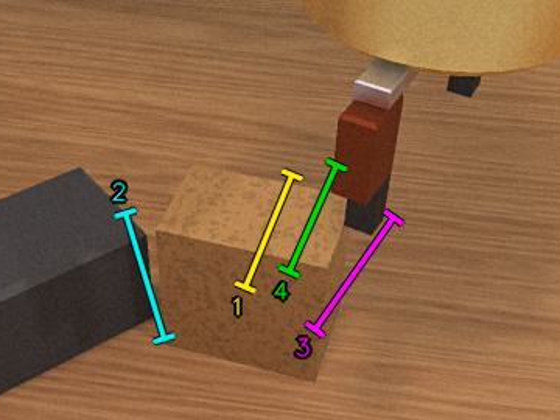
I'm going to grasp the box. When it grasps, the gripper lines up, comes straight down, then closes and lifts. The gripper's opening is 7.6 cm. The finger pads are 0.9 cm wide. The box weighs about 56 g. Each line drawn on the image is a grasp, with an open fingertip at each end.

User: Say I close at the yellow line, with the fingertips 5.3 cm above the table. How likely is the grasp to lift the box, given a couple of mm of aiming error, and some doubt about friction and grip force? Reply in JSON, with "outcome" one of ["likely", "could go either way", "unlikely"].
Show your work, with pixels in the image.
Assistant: Open fingertips: [245, 287] and [292, 174]
Way in: clear.
The fingers overlap it by 1.7 cm from their tips.
Width at the pads: 4.4 cm
Once gripped, the pads press on it head-on.
Weight: about 56 g
Center of mass: [254, 274], 0.3 cm horizontally from the middle of where it's gripped
The pads can hold that.
Answer: {"outcome": "likely"}
